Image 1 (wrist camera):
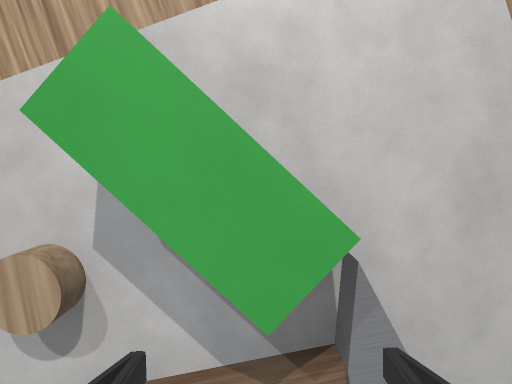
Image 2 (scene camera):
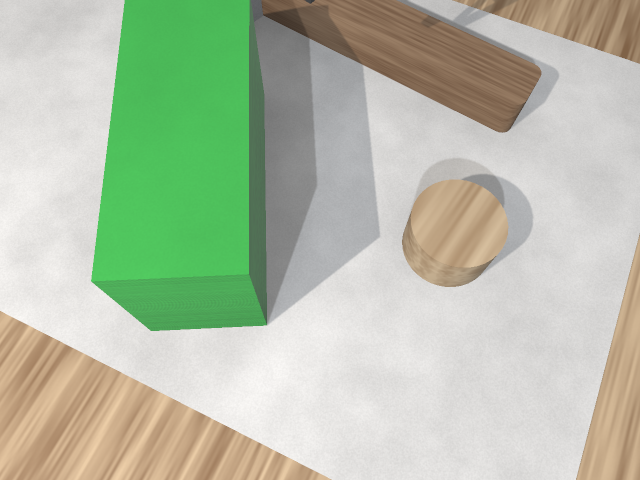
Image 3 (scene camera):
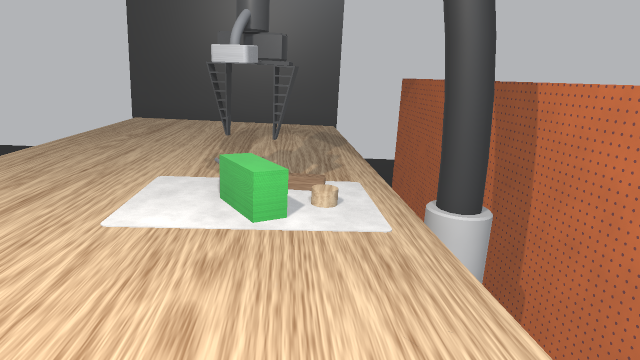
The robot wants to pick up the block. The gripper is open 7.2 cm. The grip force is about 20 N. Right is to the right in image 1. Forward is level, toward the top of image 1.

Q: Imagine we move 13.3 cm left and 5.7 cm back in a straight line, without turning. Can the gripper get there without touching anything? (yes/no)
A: yes
